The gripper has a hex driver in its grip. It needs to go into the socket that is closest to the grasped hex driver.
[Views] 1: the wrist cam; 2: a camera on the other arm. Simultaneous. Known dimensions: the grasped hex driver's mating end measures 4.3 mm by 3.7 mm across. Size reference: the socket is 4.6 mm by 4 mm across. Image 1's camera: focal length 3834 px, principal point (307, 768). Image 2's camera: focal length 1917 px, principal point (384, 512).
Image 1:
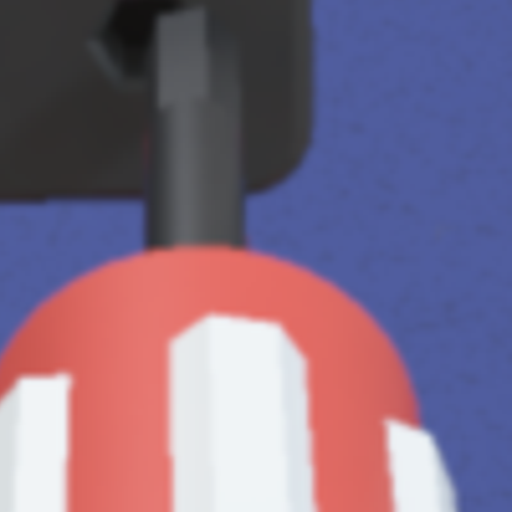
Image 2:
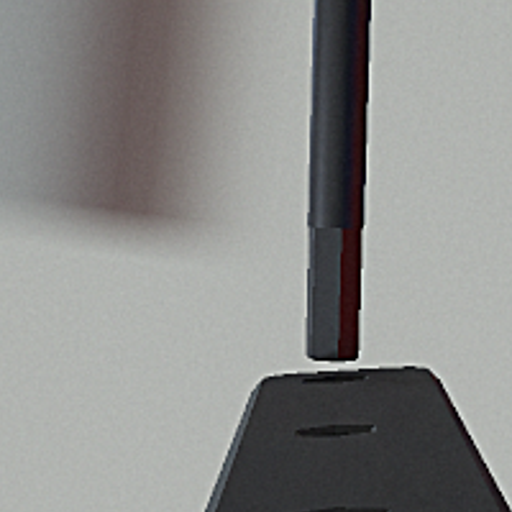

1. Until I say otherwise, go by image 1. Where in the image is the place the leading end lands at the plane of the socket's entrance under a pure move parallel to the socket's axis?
(191, 37)
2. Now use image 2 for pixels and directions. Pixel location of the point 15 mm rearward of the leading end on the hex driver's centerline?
(337, 160)
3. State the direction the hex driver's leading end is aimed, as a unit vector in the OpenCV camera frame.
[-0.03, 0.98, 0.17]
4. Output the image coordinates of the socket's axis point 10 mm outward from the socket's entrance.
(326, 245)
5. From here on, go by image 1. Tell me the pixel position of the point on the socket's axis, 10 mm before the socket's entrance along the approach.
(147, 116)
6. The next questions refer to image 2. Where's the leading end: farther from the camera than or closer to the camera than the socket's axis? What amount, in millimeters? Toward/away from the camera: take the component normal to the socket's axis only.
2.0 mm farther
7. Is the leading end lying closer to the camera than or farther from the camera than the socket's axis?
farther
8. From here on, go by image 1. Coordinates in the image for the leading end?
(191, 46)
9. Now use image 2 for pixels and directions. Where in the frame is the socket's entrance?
(334, 379)
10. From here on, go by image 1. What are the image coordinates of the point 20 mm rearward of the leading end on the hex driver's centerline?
(195, 249)
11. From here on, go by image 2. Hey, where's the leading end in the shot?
(331, 359)
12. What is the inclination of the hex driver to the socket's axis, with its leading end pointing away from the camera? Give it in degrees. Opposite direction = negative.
0
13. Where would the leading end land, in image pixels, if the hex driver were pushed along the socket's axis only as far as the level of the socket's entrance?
(333, 376)
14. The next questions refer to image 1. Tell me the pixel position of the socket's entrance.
(147, 41)
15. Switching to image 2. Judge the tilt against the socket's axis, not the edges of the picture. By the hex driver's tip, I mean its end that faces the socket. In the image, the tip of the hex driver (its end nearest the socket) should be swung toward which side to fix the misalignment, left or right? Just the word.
right
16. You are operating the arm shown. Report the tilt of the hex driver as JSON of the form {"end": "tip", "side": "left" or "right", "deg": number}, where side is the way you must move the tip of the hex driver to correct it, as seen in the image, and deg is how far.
{"end": "tip", "side": "right", "deg": 5}
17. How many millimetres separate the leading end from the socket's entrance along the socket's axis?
1.3 mm
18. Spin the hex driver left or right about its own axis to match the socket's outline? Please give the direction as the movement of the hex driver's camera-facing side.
left
